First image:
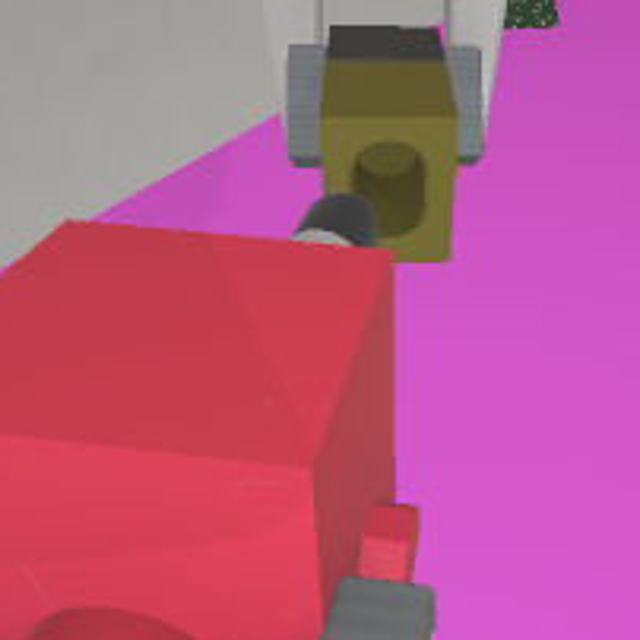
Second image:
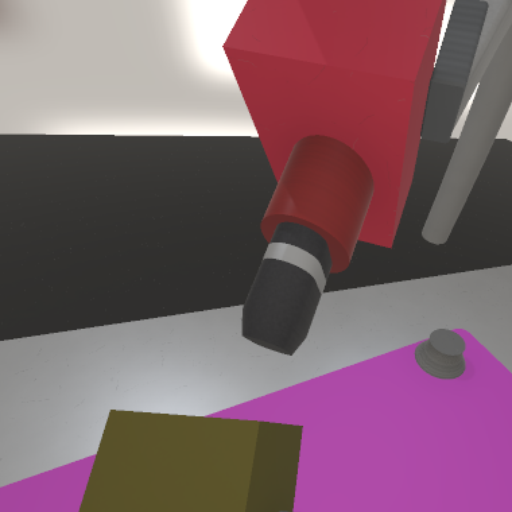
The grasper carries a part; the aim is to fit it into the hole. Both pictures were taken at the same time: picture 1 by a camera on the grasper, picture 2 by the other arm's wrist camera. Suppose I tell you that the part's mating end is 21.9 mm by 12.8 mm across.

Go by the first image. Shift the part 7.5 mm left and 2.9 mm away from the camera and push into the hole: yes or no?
No. That move goes the wrong way. Tilt the part's rear end 13.6° right and 4.2° away from the camera, pivoting on its leading end. Move the part 7.5 mm right and 2.9 mm away from the camera. Then push it straight in.
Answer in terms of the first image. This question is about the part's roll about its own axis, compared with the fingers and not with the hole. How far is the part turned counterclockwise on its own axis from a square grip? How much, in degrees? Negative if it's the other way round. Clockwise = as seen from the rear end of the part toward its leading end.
0.0
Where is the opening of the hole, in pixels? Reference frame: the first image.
(389, 194)
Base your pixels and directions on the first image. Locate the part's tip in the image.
(350, 232)
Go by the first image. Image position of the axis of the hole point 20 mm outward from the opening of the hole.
(392, 255)
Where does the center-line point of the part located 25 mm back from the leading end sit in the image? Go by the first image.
(307, 319)
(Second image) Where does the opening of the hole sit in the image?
(228, 419)
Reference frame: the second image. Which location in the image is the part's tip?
(268, 346)
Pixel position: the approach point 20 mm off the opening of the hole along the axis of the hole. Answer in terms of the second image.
(244, 334)
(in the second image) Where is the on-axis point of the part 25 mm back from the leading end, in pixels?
(304, 251)
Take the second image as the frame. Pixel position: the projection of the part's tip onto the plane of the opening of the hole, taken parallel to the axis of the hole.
(256, 421)
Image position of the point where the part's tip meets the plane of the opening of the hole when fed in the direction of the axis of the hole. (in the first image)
(352, 183)
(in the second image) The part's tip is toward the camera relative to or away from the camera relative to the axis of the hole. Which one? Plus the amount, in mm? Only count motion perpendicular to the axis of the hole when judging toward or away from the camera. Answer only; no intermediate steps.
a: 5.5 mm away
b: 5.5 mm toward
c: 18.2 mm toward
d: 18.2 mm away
b
